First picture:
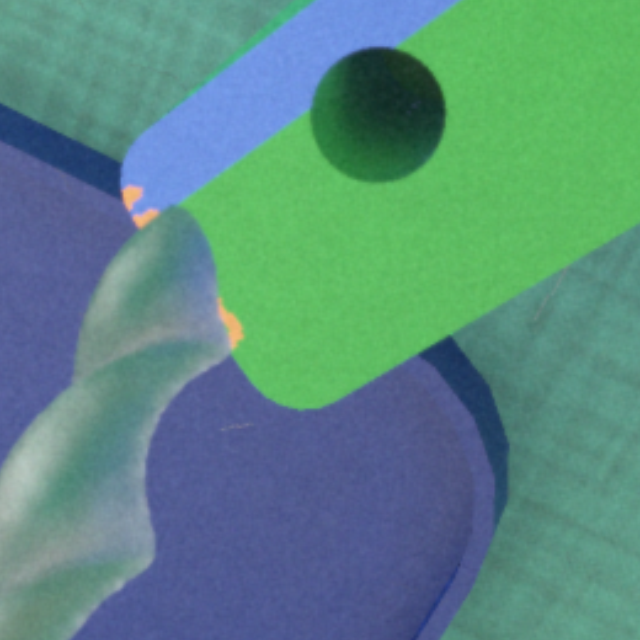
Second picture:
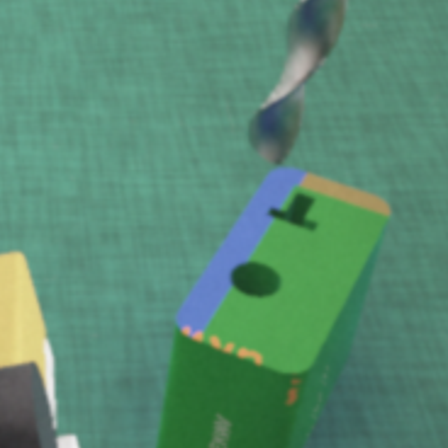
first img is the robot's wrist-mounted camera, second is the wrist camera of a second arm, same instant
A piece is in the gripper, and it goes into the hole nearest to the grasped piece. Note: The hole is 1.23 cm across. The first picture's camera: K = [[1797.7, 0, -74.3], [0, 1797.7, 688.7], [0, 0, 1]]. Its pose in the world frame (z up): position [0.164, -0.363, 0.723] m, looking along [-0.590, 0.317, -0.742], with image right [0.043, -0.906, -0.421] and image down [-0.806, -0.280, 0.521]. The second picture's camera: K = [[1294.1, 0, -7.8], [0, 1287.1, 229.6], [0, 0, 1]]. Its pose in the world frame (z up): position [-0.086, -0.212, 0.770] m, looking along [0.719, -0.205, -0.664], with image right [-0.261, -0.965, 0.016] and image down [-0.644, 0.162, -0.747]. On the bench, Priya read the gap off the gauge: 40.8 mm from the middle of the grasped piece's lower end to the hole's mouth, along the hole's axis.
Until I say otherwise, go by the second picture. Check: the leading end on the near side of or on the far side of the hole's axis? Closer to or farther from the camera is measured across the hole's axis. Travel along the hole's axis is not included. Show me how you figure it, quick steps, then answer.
The second picture: leading end at (265,150), hole at (255,279)
The first picture: leading end at (184,272), hole at (377,116)
Let g be the gap along the axis, d the offset away from the second picture's camera, and s the offset to the right in the second picture
s ≈ -3.6 mm
In the second picture it looks 27.9 mm out along the axis: 0.74 g + 0.68 d + 0.01 s = 27.9
In the first picture it looks 16.8 mm out along the axis: 0.34 g - 0.94 d + 0.04 s = 16.8
Solving: g = 40.8 mm, d = -3.3 mm
=> near side
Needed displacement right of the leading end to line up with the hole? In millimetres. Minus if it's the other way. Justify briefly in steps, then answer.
Leading end at (265,150), hole at (255,279)
Gap along the axis ≈ 40.8 mm
Pushed straight in, it lands at (238,285)
Its miss has a component of 15.4 px left
Scale that way ≈ 4.3 px/mm
Offset = 15.4 / 4.3 = 3.6 mm
=> 3.6
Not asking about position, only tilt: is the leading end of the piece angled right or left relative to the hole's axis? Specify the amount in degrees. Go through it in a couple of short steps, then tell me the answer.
Leading end at (265,150)
30 mm back along its center line: (310,35)
If it were straight, that would be at (288,32)
The difference has a component of 21.8 px right
At about 5.09 px/mm, that's 21.8 / 5.09 = 4.3 mm
Its back end leans asin(4.3 / 30) = 8° that way, so its leading end points left
=> 8° left
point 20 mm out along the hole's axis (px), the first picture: (320,185)
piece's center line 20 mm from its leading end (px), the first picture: (127,399)
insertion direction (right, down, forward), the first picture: [0.42, -0.52, 0.74]
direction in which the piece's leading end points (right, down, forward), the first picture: [0.30, -0.60, 0.75]
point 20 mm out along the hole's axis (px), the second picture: (268,216)
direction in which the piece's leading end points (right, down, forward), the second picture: [-0.16, 0.73, 0.67]
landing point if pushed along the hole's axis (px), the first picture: (324,116)
